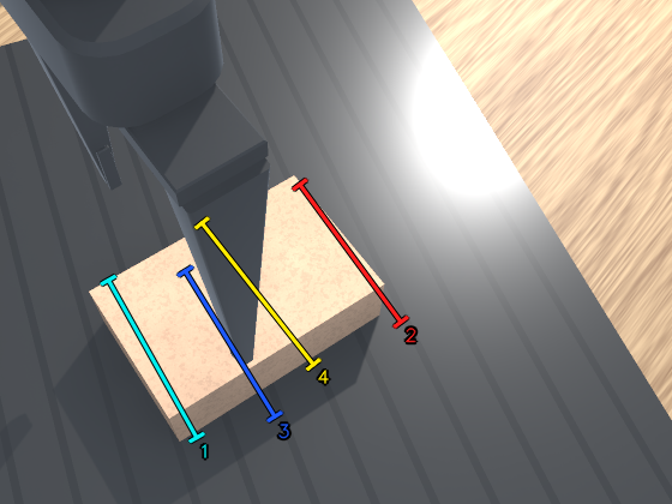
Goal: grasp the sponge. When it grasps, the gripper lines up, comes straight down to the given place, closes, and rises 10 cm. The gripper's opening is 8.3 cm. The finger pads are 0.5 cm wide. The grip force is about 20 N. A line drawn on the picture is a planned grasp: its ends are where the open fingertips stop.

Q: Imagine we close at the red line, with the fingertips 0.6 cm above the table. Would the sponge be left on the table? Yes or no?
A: Yes
